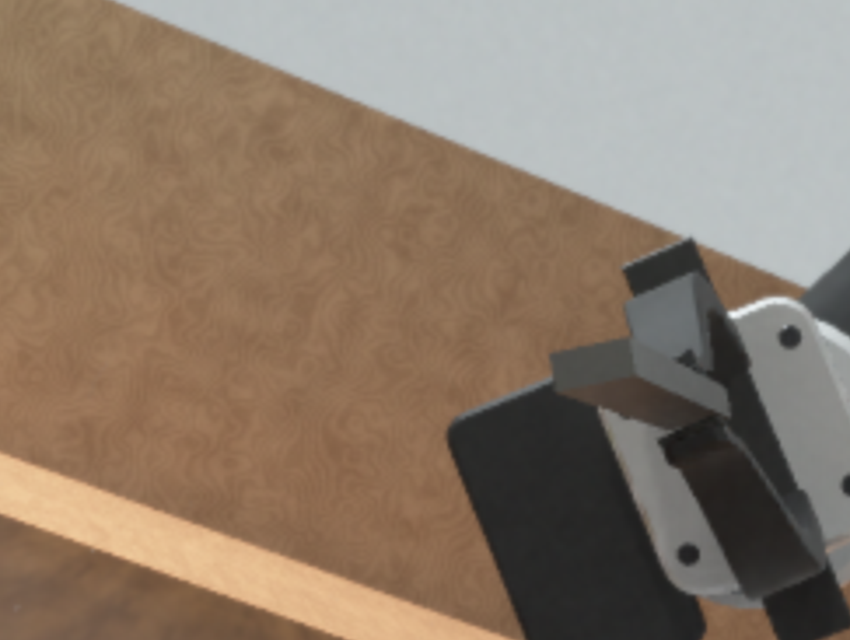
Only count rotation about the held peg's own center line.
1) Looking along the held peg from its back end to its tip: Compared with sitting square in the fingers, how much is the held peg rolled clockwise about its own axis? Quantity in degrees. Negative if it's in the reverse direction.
-12

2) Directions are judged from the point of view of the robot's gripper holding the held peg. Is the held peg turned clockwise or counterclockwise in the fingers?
Counterclockwise

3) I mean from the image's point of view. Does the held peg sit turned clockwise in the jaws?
Yes
